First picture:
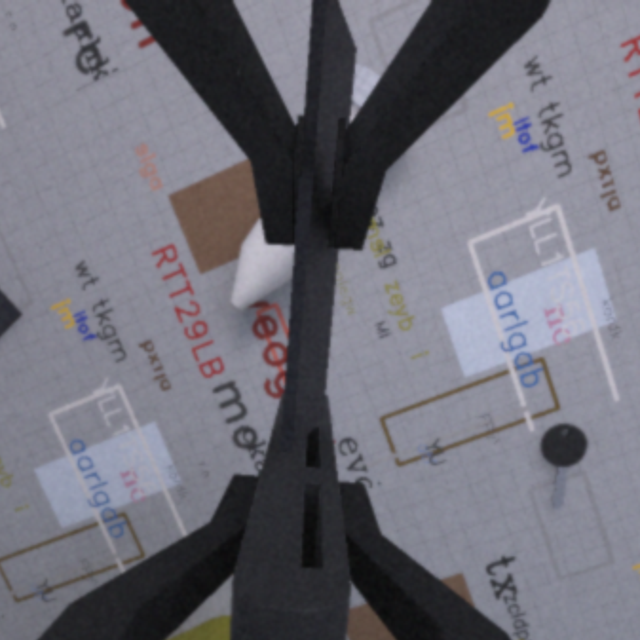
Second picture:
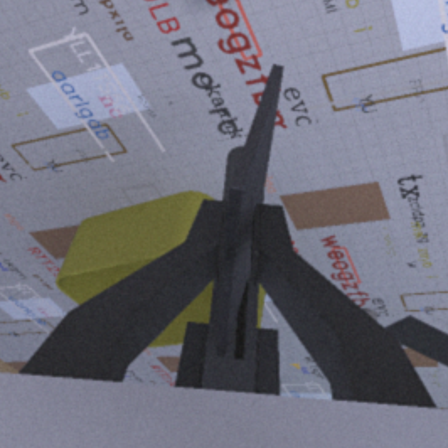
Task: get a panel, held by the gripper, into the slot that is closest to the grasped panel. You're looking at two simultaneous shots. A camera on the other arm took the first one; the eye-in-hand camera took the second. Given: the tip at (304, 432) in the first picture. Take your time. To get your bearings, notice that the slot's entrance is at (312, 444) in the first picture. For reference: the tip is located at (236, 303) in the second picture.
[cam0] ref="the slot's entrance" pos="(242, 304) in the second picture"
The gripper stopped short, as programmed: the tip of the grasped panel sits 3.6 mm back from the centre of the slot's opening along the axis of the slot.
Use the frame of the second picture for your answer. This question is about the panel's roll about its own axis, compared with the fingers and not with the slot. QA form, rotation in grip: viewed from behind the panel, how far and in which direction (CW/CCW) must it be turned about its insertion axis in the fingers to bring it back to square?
11° CCW

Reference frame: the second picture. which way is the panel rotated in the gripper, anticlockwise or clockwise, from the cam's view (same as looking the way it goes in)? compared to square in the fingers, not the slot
clockwise

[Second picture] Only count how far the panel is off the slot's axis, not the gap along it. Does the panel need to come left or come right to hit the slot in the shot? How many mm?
Right, 3 mm

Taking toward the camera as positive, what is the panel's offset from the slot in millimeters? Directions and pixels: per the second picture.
2 mm

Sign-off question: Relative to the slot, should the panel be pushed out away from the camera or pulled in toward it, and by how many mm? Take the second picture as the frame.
Out away from the camera, 2 mm

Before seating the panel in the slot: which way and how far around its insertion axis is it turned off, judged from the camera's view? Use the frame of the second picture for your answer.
clockwise 11°

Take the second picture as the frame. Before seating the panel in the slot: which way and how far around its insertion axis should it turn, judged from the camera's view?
counterclockwise 11°
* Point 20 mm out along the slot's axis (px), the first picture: (318, 372)
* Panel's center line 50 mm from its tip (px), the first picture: (319, 241)
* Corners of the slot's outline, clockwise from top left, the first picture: (307, 425), (318, 426), (319, 467), (305, 466)
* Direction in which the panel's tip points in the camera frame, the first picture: [-0.08, 0.96, 0.28]
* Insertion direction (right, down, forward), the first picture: [-0.07, 0.96, 0.28]
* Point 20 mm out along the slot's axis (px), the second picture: (245, 279)
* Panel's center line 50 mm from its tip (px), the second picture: (245, 231)
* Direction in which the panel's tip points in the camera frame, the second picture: [-0.07, 0.60, 0.80]
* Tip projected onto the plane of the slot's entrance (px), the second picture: (235, 307)
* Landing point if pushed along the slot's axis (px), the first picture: (303, 445)
